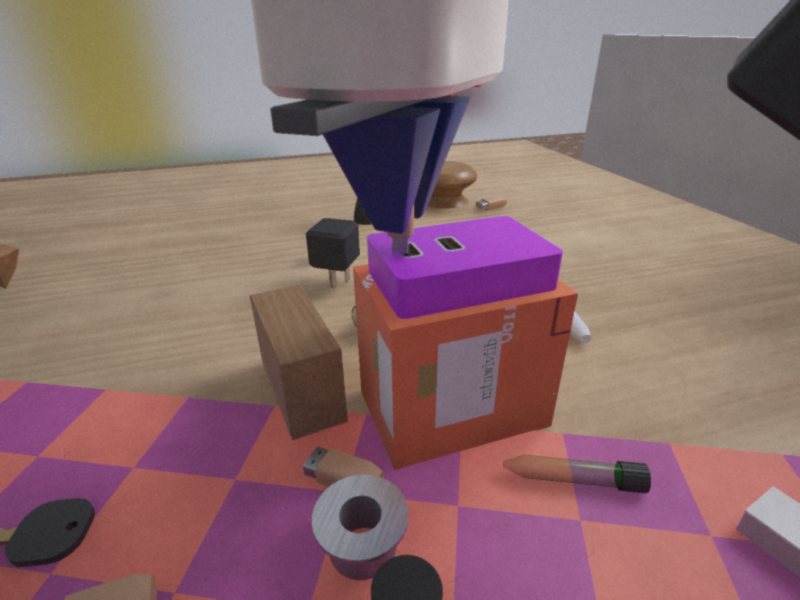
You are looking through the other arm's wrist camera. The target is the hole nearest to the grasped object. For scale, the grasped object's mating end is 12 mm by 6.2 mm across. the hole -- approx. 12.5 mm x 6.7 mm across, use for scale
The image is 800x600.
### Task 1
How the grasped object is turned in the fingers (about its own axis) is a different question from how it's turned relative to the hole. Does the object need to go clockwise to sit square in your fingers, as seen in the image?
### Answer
Yes

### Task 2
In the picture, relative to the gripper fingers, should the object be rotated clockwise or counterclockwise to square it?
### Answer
It should be rotated clockwise.

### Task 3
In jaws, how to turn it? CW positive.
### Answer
+20°

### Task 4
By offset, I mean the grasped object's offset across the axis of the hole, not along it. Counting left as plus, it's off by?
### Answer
3.1 mm

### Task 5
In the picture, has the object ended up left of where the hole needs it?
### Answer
Yes

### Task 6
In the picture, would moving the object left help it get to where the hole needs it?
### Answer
No

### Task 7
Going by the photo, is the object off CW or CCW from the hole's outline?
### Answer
It's off 22° CW.

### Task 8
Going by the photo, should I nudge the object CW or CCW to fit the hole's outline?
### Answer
Nudge it 22° CCW.
